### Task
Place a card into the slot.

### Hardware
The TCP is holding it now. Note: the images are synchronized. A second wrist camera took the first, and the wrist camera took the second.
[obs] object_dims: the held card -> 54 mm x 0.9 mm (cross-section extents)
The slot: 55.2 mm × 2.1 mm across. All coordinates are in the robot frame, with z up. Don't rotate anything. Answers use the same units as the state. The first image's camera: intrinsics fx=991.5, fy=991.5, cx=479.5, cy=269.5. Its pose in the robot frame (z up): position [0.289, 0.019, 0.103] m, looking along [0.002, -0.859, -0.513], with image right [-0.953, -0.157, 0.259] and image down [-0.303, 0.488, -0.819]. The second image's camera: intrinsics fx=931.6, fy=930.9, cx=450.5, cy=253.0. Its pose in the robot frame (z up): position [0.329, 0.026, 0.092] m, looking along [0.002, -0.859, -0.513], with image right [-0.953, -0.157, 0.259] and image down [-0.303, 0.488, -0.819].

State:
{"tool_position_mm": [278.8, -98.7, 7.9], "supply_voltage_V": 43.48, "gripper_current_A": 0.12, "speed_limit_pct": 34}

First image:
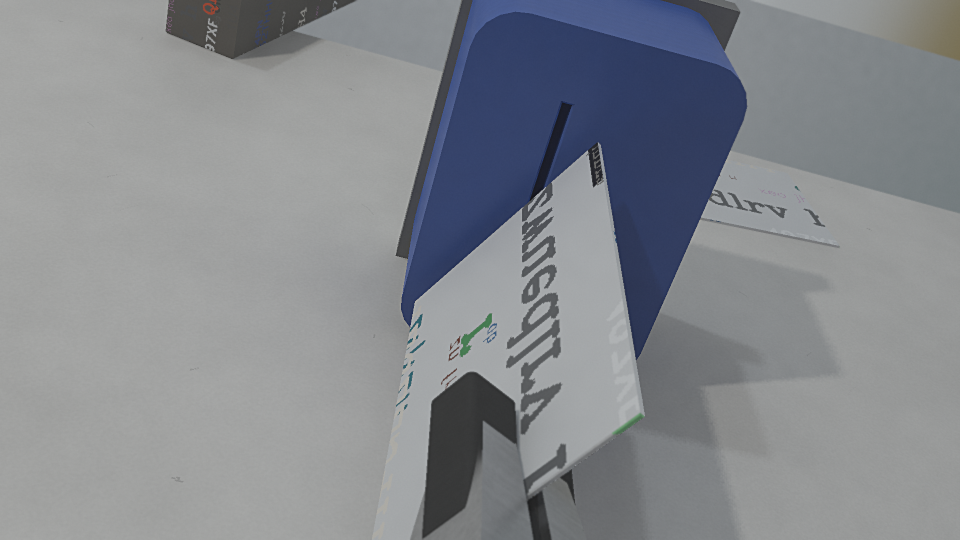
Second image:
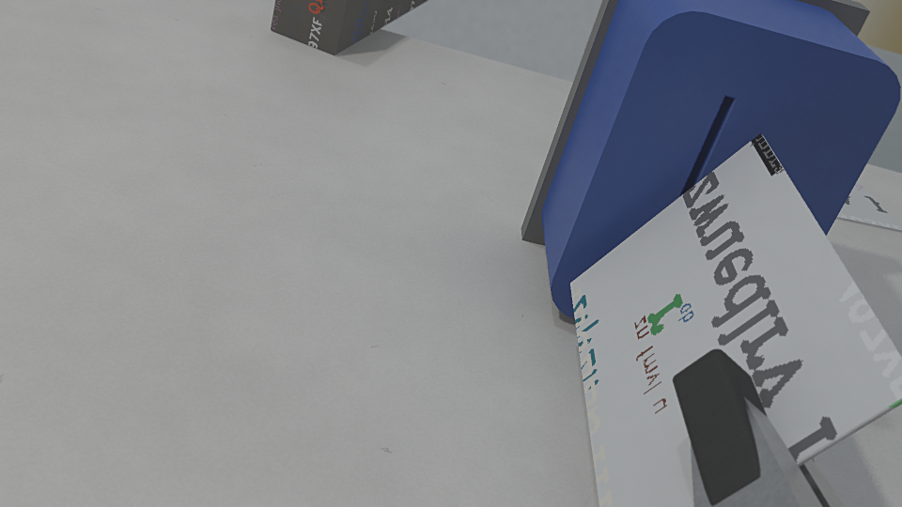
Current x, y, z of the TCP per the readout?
[278.8, -98.7, 7.9]

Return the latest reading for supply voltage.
43.48 V

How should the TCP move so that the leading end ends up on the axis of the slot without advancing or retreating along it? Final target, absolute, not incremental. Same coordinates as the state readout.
[273.3, -99.5, 8.0]

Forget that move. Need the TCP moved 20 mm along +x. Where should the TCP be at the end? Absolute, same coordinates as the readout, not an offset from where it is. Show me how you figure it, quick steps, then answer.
Now at [278.8, -98.7, 7.9]
Move by [20.0, 0.0, 0.0]
x: 278.8 + 20.0 = 298.8
y: -98.7 + 0.0 = -98.7
z: 7.9 + 0.0 = 7.9
Final answer: [298.8, -98.7, 7.9]
